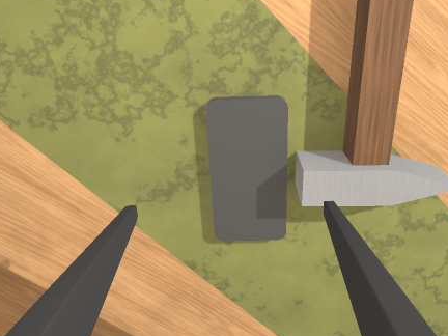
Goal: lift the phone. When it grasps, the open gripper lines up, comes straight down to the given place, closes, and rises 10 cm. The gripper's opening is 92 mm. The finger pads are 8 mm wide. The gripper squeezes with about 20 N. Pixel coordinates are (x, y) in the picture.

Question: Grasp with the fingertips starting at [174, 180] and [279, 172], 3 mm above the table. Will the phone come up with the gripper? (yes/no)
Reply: no
